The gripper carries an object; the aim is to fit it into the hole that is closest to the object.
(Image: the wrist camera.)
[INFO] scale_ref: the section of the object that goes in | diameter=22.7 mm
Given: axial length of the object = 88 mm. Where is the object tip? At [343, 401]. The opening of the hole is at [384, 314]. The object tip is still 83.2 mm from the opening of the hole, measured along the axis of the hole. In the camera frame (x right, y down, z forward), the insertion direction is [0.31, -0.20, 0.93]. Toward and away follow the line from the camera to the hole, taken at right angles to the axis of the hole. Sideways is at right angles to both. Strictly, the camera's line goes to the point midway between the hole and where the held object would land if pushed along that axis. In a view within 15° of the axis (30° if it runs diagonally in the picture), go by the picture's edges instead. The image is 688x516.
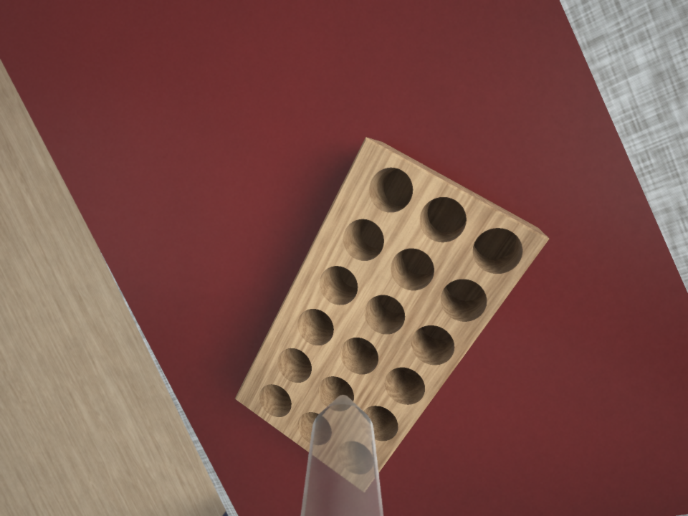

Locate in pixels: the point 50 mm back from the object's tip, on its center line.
[342, 495]
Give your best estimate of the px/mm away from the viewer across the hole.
1.5
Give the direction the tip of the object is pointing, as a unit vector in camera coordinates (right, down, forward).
[0.00, -0.21, 0.98]
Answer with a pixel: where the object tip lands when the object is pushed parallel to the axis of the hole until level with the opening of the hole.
[385, 327]
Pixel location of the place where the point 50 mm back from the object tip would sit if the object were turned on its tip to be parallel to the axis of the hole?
[291, 490]
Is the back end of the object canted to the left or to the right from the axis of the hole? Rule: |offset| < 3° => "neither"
Right
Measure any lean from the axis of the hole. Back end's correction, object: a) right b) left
b
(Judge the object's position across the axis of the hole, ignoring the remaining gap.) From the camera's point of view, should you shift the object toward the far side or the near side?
The near side
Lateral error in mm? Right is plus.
4.7 mm
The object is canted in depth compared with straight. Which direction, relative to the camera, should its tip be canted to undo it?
Toward the camera
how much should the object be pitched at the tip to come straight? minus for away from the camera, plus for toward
+9°
